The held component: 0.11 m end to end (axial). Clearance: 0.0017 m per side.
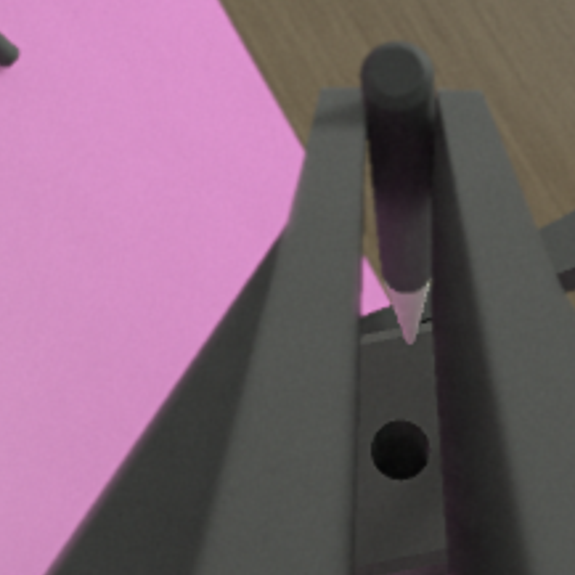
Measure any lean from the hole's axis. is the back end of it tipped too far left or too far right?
left
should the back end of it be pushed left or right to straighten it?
right
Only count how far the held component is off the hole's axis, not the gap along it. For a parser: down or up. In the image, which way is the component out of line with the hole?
up
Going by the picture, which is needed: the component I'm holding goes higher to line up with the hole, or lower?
lower
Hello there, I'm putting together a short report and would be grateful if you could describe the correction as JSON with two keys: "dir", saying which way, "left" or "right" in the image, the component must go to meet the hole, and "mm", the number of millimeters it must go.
{"dir": "left", "mm": 1.0}
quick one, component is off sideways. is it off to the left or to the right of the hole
to the right
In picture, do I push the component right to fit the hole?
No
